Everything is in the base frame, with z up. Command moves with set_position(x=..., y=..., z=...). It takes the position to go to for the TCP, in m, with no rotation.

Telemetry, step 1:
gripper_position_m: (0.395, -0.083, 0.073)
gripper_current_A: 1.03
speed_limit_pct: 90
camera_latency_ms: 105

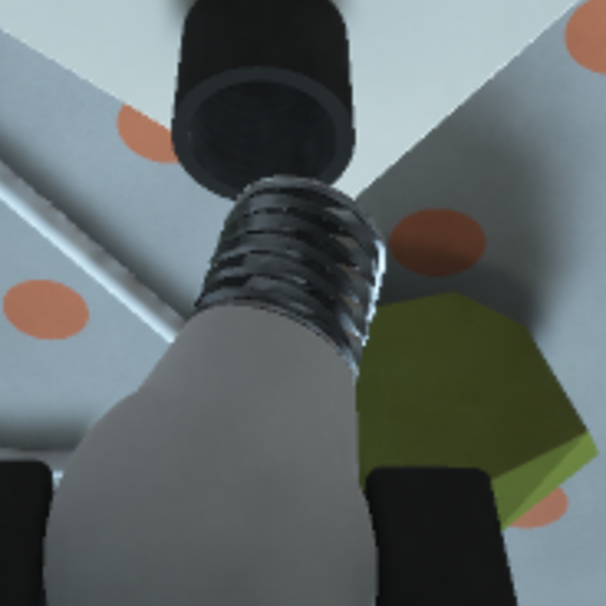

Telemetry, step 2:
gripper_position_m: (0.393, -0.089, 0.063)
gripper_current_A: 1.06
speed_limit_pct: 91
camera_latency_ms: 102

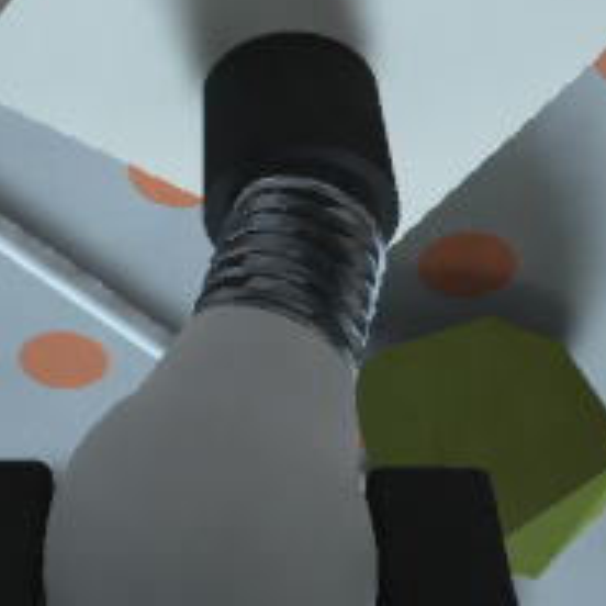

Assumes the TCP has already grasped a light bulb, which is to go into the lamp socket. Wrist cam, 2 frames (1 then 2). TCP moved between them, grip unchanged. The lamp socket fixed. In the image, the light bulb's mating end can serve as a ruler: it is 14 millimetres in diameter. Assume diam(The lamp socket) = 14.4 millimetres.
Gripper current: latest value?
1.06 A
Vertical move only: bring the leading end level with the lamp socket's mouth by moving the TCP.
set_position(x=0.393, y=-0.089, z=0.059)
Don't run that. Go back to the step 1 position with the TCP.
set_position(x=0.395, y=-0.083, z=0.073)
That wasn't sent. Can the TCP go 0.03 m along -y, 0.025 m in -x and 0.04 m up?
set_position(x=0.368, y=-0.119, z=0.103)
